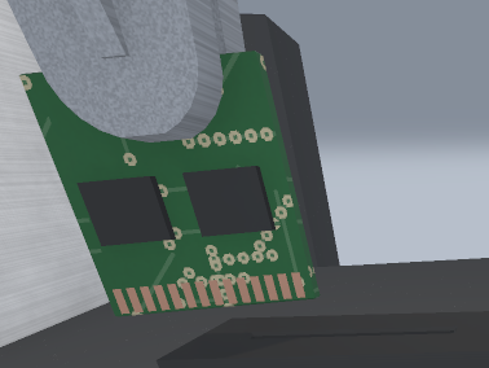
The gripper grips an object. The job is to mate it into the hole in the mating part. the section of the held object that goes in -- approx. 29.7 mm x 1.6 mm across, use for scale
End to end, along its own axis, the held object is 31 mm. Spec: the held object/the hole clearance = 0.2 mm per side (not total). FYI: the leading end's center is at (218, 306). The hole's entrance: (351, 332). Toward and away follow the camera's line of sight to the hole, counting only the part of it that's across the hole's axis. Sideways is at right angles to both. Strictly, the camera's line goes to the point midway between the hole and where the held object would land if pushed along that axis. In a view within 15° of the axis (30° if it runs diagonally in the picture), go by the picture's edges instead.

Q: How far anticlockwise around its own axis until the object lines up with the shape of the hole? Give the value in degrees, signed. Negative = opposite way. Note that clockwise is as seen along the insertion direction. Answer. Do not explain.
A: 0

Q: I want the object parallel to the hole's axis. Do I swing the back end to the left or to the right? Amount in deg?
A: right, 1 degree

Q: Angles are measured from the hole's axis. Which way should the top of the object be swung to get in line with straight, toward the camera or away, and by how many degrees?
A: Toward the camera, 6°

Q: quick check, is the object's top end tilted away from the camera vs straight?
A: yes

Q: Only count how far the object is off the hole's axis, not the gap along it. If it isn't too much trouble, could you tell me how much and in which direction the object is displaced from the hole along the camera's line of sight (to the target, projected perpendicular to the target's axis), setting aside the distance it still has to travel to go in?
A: 11.0 mm away from the camera

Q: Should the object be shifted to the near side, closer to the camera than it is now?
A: Yes

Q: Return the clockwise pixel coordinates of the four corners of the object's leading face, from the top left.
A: (115, 317), (124, 314), (320, 296), (315, 299)

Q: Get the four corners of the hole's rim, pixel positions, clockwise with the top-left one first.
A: (245, 337), (252, 332), (453, 327), (452, 332)

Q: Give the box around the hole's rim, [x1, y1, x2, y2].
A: [245, 327, 453, 337]

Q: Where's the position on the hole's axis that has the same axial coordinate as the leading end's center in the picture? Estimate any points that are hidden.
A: (346, 307)

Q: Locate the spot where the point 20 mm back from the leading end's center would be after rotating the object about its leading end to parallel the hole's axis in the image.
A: (173, 158)

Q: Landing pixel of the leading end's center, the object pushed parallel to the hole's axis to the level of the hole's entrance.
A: (226, 331)
